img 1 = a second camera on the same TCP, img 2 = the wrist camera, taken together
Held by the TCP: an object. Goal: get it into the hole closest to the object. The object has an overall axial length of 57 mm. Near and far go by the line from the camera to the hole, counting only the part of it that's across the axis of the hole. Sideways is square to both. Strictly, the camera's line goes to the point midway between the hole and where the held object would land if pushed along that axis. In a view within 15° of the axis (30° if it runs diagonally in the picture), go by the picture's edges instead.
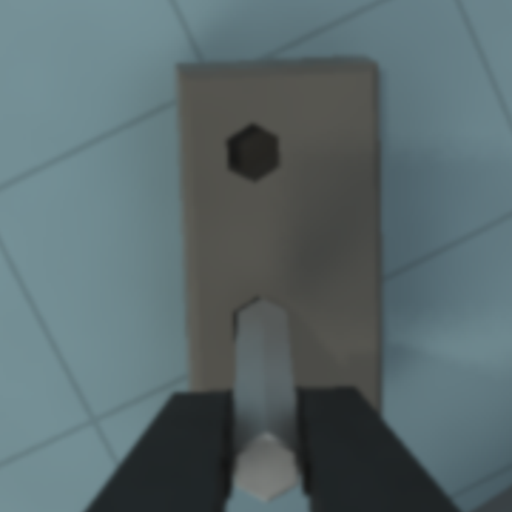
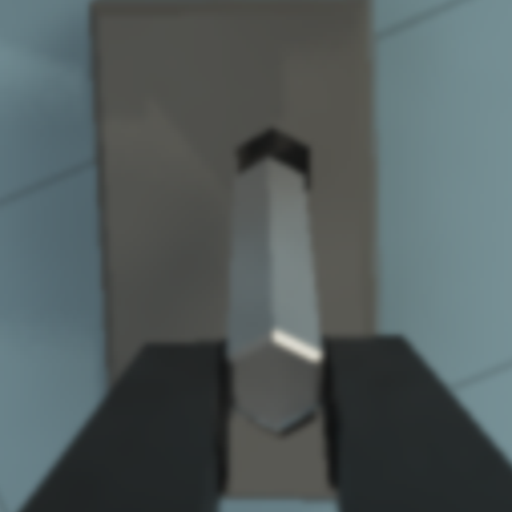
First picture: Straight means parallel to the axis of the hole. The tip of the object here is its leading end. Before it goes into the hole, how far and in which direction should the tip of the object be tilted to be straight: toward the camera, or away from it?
3° toward the camera

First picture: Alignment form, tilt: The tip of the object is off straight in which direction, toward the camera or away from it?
The tip is off straight by 3° away from the camera.

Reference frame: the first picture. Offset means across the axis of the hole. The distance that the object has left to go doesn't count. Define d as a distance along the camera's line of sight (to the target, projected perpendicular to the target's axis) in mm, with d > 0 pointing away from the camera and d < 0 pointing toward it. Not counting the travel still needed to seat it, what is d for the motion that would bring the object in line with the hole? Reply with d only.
2

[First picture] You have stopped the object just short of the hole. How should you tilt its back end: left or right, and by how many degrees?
Right, 6°

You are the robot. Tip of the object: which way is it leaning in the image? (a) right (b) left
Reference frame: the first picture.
a
